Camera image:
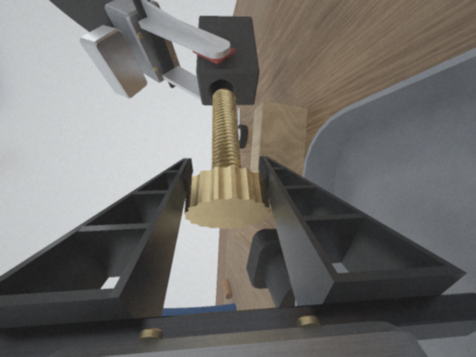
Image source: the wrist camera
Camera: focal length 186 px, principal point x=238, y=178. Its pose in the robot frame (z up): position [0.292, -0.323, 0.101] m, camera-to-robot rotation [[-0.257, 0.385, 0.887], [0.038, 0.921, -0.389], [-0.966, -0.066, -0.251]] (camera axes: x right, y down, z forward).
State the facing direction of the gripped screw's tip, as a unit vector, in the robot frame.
[0.15, -0.99, -0.02]
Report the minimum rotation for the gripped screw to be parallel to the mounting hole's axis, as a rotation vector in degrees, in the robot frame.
[-2, 0, -8]
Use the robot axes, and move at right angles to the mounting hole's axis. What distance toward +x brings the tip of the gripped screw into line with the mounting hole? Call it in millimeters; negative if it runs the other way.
+2.7
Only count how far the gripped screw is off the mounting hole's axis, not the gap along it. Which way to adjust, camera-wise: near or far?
Far.
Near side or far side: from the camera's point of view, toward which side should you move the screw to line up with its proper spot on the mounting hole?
Far side
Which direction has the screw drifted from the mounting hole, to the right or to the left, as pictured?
It has drifted to the right.
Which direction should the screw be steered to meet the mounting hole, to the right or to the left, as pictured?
It should be steered to the left.
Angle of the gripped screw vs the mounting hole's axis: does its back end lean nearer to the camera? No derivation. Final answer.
Yes
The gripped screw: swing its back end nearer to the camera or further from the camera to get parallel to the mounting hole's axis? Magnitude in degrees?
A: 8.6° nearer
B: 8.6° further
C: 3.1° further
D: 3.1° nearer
B
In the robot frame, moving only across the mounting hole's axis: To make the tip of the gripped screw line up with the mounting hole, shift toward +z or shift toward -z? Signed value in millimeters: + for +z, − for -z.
+0.9
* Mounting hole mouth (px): x=222, y=91
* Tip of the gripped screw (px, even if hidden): x=224, y=98
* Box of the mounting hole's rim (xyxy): [210, 81, 234, 100]
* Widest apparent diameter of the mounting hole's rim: 24 px
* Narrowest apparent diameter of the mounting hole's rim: 20 px
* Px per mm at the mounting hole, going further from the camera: 0.9
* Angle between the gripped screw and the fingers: 25.6°
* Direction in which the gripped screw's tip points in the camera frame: [-0.06, -0.85, 0.52]
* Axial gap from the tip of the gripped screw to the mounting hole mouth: 11.3 mm
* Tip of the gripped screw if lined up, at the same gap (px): x=222, y=101
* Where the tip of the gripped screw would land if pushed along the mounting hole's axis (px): x=223, y=89
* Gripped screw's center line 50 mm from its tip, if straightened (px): x=225, y=148
